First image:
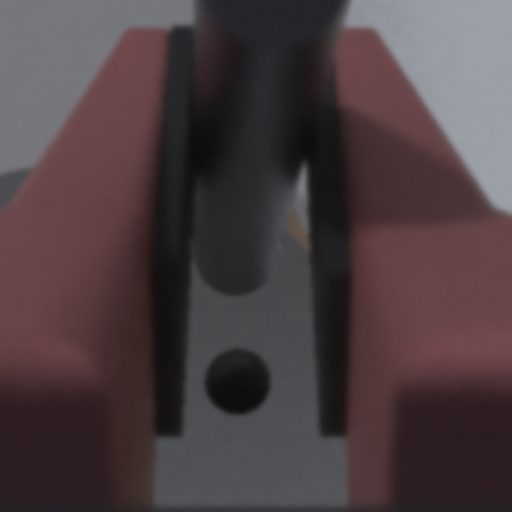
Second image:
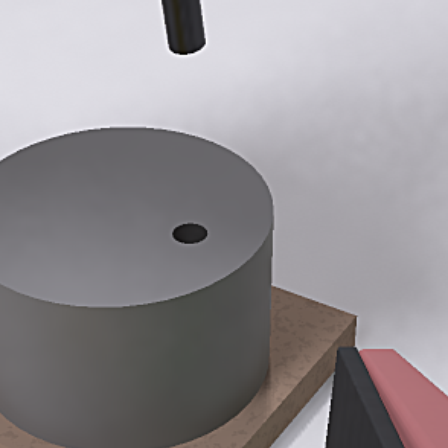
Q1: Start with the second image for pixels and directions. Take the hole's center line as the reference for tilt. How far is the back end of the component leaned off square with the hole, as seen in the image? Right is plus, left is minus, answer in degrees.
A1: -6°

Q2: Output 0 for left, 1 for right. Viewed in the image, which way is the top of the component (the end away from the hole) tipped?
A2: 0

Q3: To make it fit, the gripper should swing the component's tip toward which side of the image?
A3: Left

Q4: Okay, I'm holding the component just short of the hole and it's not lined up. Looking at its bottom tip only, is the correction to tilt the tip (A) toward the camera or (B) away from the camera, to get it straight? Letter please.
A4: A
